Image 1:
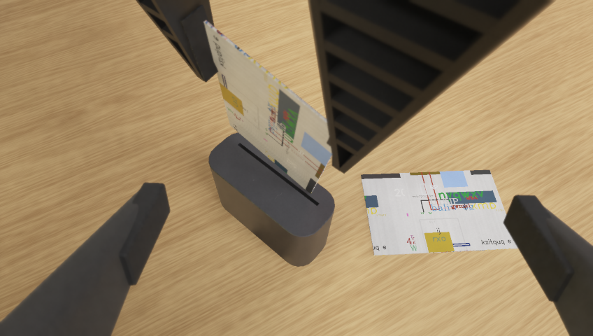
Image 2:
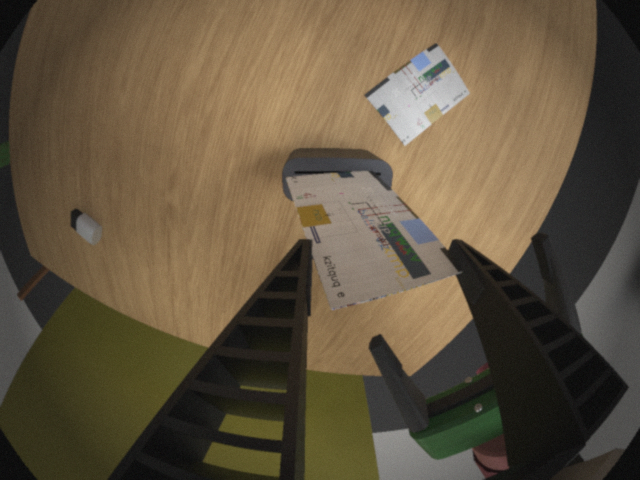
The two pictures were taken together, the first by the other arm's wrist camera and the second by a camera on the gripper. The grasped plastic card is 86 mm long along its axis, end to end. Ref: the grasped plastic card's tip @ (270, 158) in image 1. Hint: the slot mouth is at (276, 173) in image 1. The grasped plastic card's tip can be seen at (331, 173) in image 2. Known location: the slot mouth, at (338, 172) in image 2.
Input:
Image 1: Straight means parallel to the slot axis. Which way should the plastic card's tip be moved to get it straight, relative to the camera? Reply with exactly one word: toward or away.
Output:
toward

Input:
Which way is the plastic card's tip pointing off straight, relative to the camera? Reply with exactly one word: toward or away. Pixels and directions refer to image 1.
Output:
away

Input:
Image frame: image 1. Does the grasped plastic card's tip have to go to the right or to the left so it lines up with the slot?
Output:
right

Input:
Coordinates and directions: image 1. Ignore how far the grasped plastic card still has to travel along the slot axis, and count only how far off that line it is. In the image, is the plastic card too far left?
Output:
Yes

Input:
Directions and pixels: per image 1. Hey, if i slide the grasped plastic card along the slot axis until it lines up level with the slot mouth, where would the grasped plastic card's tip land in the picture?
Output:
(270, 166)

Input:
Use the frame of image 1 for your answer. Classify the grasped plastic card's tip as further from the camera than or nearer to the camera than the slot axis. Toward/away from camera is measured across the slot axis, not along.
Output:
further

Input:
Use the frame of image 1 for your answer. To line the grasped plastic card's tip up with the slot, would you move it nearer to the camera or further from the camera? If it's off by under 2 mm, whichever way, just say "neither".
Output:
nearer

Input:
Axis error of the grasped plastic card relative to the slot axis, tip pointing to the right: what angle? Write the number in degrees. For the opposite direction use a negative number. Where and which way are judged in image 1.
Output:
-2

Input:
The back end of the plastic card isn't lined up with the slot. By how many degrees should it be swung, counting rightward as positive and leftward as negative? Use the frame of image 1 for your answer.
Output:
-2°

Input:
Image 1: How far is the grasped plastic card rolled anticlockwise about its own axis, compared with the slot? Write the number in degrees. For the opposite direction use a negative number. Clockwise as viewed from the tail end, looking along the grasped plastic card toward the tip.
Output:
1

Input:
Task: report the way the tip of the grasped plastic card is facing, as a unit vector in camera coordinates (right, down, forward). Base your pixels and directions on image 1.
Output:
[-0.07, 0.25, 0.96]

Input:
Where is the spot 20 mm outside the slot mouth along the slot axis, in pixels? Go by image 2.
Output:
(343, 181)

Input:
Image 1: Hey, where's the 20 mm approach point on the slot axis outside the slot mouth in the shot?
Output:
(276, 151)

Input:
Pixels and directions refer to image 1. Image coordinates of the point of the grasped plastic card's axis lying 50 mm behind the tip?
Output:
(271, 121)

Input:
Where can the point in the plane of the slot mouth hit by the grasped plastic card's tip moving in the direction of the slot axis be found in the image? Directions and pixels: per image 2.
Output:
(330, 170)

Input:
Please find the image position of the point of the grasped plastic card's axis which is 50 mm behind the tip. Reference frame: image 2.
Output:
(366, 223)

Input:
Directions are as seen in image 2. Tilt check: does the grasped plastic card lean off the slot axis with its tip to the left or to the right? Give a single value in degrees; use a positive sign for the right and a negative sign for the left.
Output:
-13

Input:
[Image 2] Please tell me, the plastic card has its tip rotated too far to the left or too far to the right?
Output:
Too far to the left.
